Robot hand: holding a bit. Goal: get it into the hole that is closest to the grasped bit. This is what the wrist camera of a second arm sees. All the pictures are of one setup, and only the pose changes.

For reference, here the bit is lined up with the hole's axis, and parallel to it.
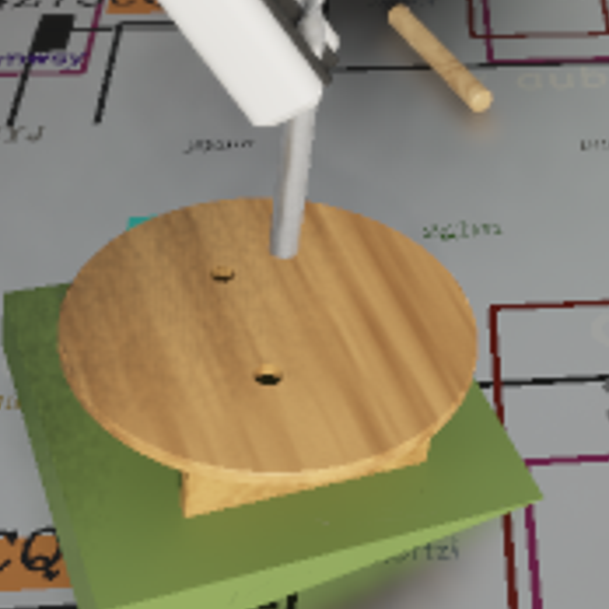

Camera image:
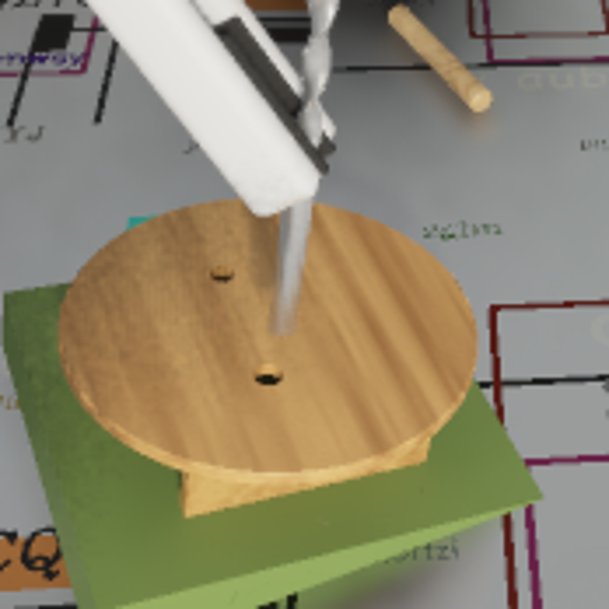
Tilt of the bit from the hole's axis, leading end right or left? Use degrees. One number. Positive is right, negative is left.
-0.1
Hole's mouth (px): (268, 375)

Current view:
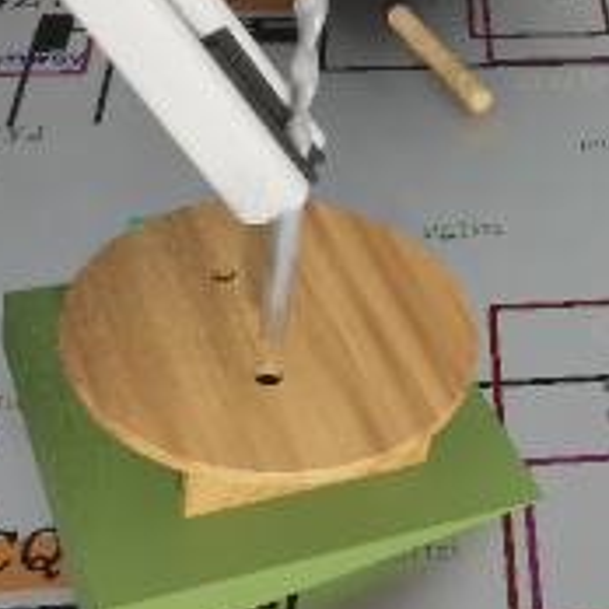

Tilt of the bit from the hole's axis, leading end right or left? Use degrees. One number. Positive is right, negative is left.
0.2
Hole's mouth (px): (268, 375)

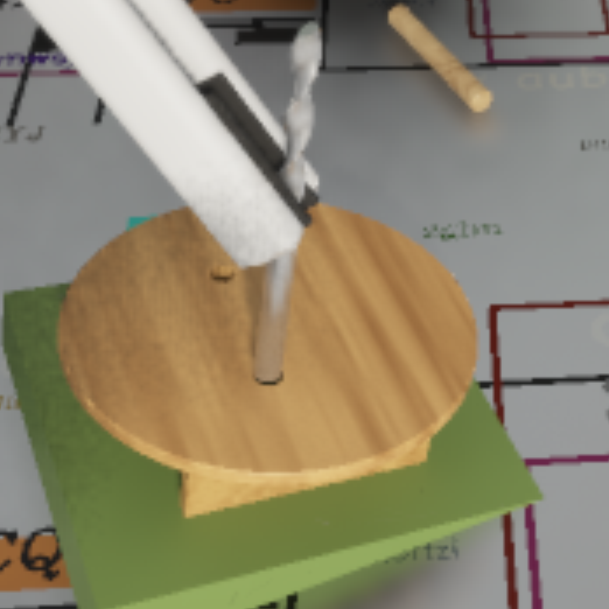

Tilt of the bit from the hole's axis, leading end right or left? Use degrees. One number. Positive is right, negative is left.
0.0
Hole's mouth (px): (268, 375)

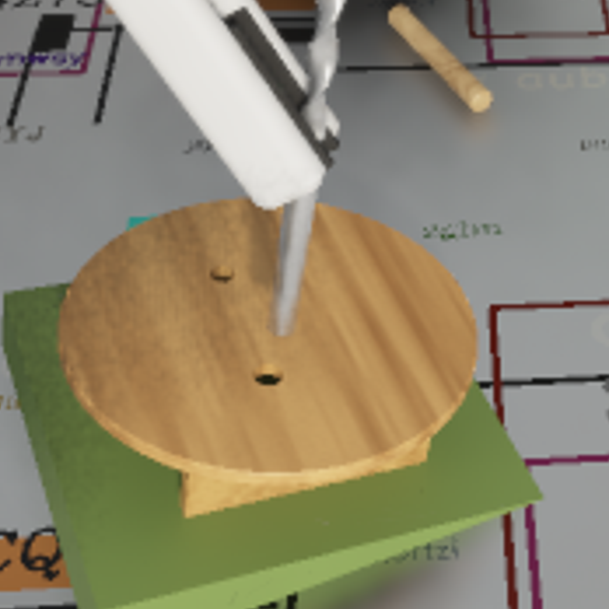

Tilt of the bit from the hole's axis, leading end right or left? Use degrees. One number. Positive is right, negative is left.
-1.1
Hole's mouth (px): (268, 375)

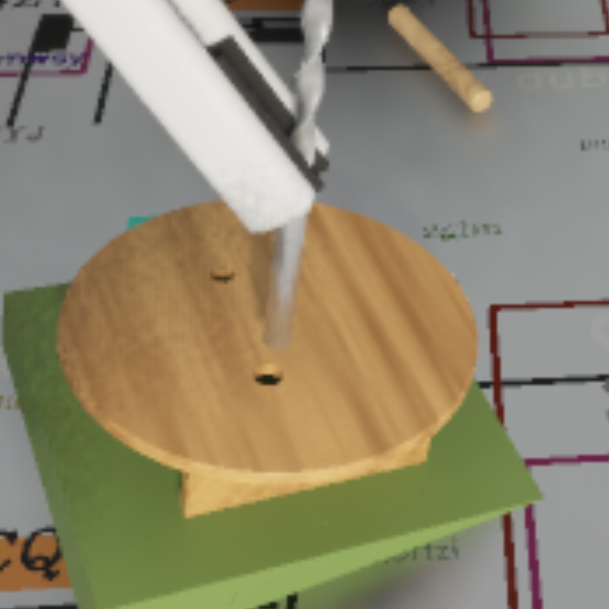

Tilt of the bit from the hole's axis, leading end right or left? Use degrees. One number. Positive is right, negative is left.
0.0
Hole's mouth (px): (268, 375)

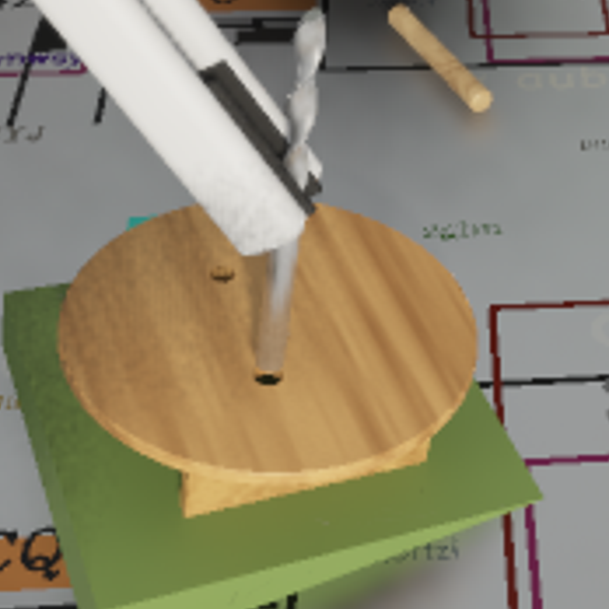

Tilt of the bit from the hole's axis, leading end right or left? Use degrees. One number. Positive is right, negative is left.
-0.1
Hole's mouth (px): (268, 375)

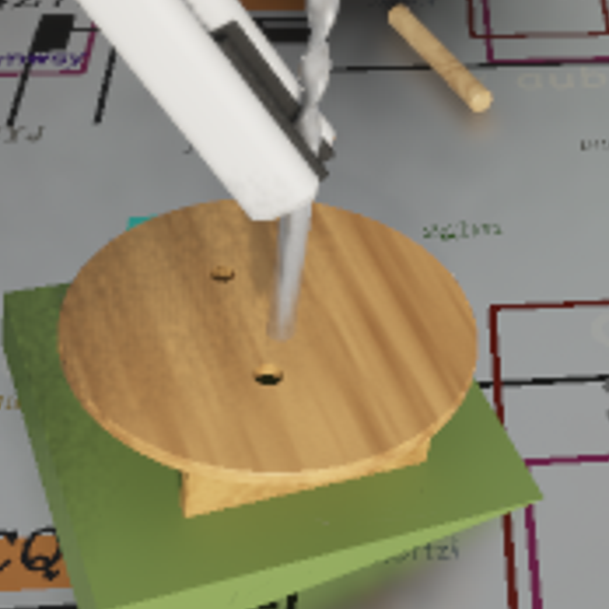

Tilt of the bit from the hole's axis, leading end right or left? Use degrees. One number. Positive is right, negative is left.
-0.1
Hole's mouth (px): (268, 375)
